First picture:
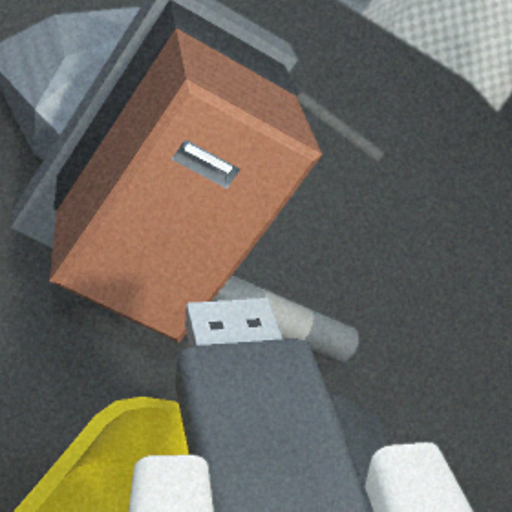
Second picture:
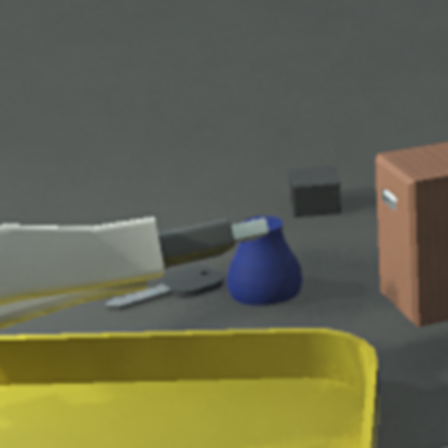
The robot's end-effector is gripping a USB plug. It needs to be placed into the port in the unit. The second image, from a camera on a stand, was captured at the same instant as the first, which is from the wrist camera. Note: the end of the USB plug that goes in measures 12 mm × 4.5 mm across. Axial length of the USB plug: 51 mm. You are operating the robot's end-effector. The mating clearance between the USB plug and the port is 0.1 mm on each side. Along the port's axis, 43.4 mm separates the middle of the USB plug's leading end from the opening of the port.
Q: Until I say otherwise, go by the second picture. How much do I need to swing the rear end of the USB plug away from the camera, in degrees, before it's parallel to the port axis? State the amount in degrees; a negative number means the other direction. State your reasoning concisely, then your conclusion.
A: If it were straight, the USB plug would be seen about 75° from end-on
It's seen about 70° from end-on
Its rear end leans 75 - 70 = 5° towards the camera, so its tip points away from the camera
Answer: 5

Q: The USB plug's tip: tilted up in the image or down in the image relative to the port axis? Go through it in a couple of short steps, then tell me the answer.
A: Tip at (260, 229)
30 mm back along its center line: (169, 249)
If it were straight, that would be at (166, 246)
The difference has a component of 3.7 px down in the image
At about 3.31 px/mm, that's 3.7 / 3.31 = 1.1 mm
Its rear end leans asin(1.1 / 30) = 2° that way, so its tip points up in the image
Answer: up

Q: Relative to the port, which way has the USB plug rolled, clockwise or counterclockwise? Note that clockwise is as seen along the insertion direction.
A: counterclockwise

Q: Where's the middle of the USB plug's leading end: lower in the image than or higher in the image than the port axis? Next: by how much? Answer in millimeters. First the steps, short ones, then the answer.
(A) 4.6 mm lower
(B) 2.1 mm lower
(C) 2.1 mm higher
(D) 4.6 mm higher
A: Tip at (260, 229), port at (388, 199)
Gap along the axis ≈ 43.4 mm
Pushed straight in, it lands at (389, 205)
Its miss has a component of 6.4 px down in the image
Scale that way ≈ 3.11 px/mm
Offset = 6.4 / 3.11 = 2.1 mm
Answer: B

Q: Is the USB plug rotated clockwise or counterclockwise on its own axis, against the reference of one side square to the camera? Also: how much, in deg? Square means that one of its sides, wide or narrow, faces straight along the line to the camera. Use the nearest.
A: counterclockwise, 7°
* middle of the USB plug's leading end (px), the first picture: (226, 311)
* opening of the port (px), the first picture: (206, 164)
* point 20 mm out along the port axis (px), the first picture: (217, 219)
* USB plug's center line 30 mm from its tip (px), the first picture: (270, 462)
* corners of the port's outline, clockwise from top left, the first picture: (185, 139), (241, 169), (227, 188), (171, 159)
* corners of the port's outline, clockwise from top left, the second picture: (381, 186), (395, 198), (396, 212), (381, 200)
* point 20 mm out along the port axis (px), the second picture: (330, 209)
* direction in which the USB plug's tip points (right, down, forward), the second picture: [0.87, -0.15, 0.47]
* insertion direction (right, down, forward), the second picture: [0.91, -0.13, 0.39]
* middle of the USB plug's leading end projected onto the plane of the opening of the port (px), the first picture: (201, 173)
